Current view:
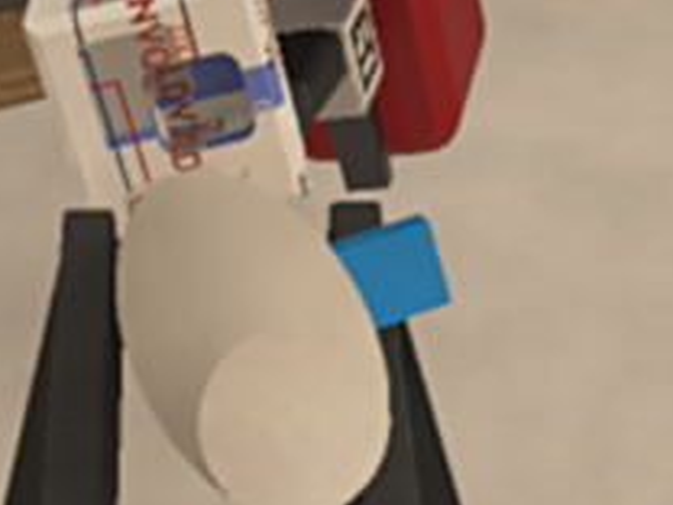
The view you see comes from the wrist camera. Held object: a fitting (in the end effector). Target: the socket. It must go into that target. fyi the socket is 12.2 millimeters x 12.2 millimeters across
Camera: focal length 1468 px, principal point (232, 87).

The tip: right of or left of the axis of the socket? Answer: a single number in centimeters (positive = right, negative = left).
-0.15

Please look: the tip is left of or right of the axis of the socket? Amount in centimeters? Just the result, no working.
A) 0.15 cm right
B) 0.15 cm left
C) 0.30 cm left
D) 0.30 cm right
B

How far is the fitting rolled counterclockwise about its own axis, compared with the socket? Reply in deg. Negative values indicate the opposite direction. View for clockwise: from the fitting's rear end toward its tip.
1.2

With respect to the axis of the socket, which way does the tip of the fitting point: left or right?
left

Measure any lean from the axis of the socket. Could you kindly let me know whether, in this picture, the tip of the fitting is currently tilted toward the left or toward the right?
The tip is tilted toward the left.

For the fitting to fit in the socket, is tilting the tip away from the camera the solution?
No

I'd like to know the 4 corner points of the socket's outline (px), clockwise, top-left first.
(137, 71), (235, 48), (259, 137), (164, 159)

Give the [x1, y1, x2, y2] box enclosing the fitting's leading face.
[123, 161, 245, 283]

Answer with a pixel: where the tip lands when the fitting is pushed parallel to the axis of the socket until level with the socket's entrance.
(187, 109)

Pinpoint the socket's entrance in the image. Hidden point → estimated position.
(199, 104)

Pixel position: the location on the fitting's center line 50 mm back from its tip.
(273, 384)

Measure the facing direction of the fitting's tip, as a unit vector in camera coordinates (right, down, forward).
[-0.16, -0.14, 0.98]

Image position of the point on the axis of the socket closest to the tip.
(199, 217)

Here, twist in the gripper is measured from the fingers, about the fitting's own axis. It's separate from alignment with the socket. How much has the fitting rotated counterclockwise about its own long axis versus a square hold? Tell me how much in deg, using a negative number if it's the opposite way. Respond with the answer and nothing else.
15.2

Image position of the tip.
(185, 222)
